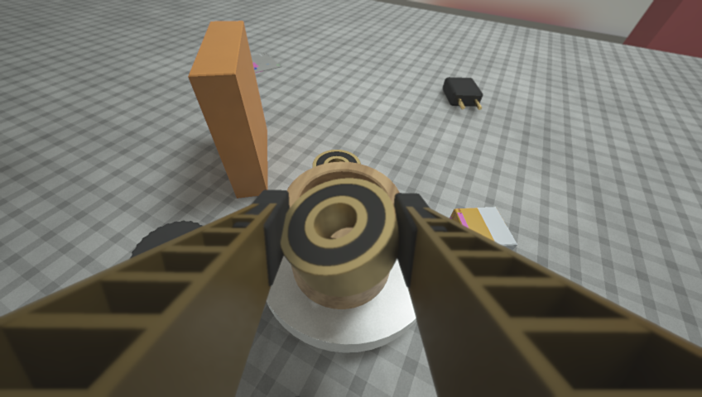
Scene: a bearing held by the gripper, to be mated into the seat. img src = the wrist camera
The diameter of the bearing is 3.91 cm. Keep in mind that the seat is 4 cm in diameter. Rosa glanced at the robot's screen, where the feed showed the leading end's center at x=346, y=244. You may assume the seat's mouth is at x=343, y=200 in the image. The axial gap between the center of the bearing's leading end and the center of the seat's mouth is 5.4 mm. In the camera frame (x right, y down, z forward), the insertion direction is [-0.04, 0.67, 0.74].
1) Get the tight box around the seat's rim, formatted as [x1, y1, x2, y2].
[298, 170, 388, 237]
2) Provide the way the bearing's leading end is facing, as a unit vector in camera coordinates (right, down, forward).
[0.23, 0.65, 0.72]
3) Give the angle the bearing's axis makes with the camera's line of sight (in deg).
35.2°
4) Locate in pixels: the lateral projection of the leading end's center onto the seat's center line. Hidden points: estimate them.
x=343, y=191
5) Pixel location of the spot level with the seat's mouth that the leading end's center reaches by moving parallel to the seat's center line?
x=345, y=252
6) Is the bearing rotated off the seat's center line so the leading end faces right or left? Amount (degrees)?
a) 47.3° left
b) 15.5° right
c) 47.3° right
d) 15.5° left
b
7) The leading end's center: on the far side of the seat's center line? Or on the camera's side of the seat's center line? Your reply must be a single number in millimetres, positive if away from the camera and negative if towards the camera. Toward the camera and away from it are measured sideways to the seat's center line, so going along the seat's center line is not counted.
-26.4
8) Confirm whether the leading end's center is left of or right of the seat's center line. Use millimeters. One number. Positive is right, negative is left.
1.8
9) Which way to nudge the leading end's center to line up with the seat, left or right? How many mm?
left, 1.8 mm
